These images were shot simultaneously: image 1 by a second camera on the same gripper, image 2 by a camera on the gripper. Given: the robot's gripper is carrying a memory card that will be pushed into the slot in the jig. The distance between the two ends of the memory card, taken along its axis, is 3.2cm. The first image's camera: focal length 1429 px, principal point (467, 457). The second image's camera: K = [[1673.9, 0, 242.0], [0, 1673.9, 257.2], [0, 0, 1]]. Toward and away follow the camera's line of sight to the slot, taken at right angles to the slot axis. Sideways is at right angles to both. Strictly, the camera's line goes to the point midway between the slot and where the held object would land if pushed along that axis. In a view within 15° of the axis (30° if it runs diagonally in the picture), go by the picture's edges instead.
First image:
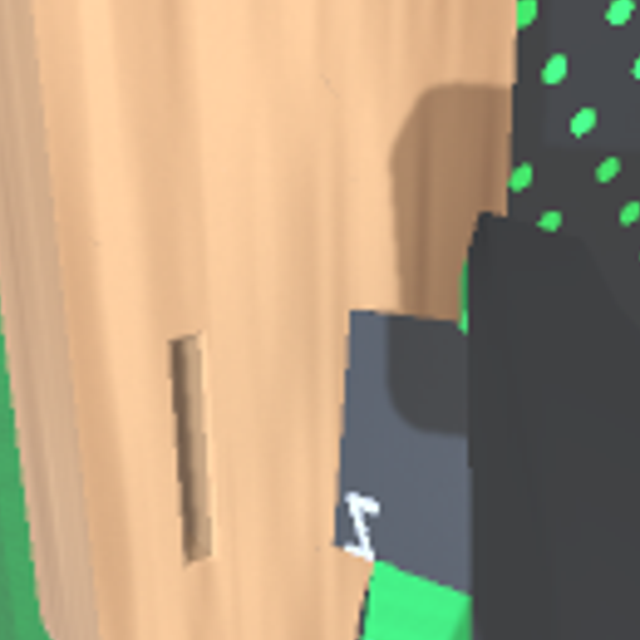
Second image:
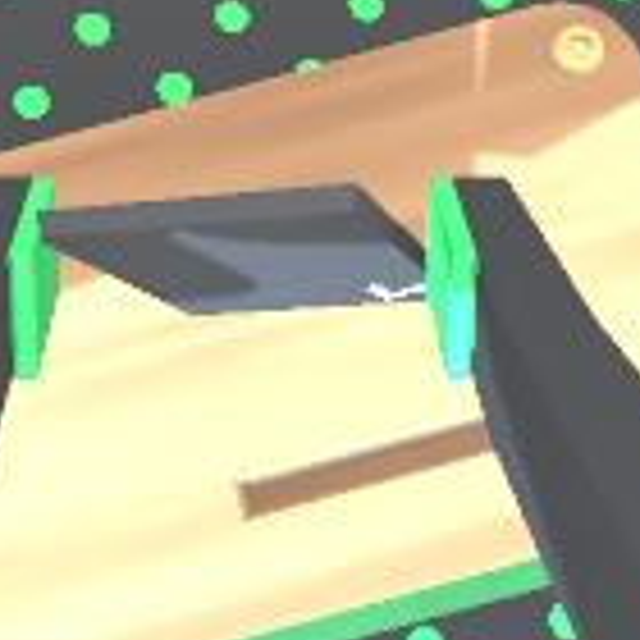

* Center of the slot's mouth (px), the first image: (195, 455)
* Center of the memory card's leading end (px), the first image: (349, 428)
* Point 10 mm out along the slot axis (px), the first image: (242, 499)
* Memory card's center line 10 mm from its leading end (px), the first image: (407, 442)
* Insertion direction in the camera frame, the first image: [-0.57, -0.41, 0.71]
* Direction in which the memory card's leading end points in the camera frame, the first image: [-0.62, -0.15, 0.77]
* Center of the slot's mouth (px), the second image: (378, 460)
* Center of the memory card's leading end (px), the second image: (320, 296)
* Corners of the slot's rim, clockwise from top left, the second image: (238, 482), (508, 407), (518, 439), (247, 514)
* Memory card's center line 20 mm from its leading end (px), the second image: (245, 247)
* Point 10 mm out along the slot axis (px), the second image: (380, 448)
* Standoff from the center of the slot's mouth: 4.7 mm
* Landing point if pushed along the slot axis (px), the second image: (320, 306)
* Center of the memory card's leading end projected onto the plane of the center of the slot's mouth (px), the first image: (325, 410)
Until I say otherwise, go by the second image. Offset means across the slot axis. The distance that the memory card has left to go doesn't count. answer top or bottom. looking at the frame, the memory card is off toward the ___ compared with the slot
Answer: top
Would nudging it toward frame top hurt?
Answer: Yes
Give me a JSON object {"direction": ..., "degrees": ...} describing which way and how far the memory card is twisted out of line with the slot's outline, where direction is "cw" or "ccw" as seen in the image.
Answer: {"direction": "cw", "degrees": 15.0}
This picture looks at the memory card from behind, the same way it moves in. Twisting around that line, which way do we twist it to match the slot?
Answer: Counterclockwise.
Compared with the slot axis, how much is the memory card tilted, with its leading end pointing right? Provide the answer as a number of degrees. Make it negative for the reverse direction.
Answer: 15.5
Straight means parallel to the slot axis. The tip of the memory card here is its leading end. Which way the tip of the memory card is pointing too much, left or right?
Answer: It points too much to the right.
